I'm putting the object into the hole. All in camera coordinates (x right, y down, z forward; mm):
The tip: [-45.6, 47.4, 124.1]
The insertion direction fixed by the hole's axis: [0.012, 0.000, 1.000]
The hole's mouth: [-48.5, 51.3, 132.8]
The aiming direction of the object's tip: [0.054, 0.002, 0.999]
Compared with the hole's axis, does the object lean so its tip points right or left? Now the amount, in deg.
2° right

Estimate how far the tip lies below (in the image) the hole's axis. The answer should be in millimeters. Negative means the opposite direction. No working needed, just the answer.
-3.9

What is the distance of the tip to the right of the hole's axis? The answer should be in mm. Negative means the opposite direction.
3.1

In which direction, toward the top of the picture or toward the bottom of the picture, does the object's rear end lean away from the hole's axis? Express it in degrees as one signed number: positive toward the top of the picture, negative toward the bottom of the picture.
0
